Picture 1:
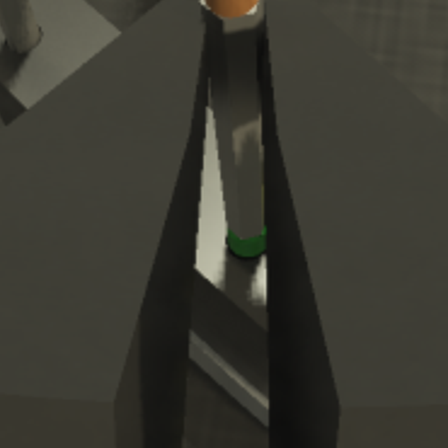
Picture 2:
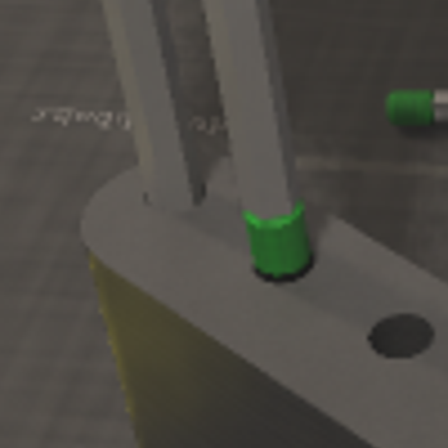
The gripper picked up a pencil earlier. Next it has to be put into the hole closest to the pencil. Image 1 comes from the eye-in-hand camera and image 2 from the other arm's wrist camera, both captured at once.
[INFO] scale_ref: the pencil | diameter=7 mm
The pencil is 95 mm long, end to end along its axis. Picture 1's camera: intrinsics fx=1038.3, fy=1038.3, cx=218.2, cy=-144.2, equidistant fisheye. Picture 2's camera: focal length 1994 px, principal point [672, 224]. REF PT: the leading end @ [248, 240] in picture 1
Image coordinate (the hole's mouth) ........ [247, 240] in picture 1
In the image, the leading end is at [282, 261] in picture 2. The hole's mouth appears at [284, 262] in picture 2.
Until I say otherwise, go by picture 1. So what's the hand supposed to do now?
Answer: It's lined up and straight, so push it straight in.
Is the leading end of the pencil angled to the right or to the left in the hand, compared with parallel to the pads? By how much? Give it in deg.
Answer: 2.6° right
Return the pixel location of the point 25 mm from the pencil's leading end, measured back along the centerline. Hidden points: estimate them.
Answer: [244, 185]
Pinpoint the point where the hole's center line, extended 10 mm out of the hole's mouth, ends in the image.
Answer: [246, 220]
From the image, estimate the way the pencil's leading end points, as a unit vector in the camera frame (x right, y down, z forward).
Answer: [0.05, 0.65, 0.76]
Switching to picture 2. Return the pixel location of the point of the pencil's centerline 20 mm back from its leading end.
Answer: [259, 131]
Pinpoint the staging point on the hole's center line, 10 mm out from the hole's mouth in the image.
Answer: [272, 199]
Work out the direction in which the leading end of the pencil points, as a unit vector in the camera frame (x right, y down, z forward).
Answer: [0.01, 0.76, 0.65]
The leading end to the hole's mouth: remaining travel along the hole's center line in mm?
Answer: 0.2 mm
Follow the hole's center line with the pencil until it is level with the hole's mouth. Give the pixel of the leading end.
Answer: [283, 262]
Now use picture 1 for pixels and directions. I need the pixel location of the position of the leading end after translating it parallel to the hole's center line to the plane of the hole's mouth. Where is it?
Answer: [248, 240]
